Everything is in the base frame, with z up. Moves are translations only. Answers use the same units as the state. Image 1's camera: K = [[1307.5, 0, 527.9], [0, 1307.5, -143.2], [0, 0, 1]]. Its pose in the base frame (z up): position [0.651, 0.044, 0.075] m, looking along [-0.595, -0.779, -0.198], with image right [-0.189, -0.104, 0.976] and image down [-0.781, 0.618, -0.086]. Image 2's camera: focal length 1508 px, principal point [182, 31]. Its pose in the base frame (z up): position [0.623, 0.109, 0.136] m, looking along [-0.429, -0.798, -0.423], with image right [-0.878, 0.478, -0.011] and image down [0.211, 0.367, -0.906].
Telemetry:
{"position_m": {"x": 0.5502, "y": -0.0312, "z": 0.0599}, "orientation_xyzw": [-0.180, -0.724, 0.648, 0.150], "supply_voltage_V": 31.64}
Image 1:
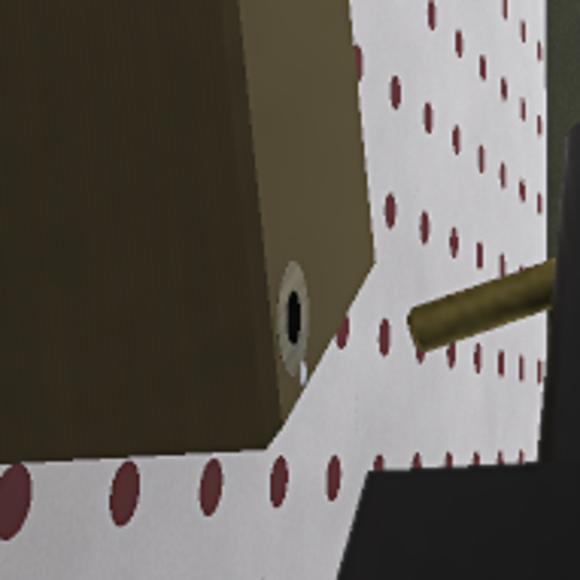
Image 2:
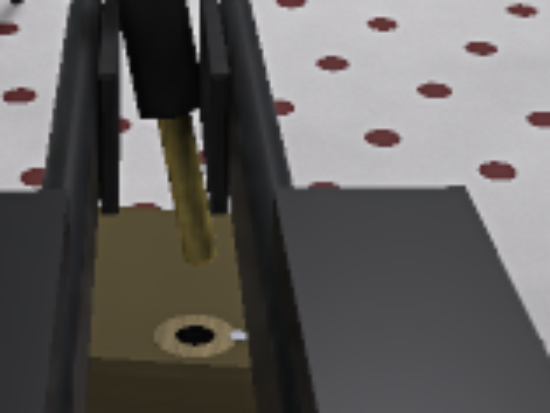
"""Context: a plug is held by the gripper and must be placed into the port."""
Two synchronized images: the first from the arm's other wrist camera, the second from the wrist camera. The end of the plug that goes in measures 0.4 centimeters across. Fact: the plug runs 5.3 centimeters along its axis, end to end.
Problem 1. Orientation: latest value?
[-0.180, -0.724, 0.648, 0.150]

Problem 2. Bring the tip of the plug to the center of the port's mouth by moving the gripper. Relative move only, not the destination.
{"x": 0.0001, "y": -0.0016, "z": -0.0115}
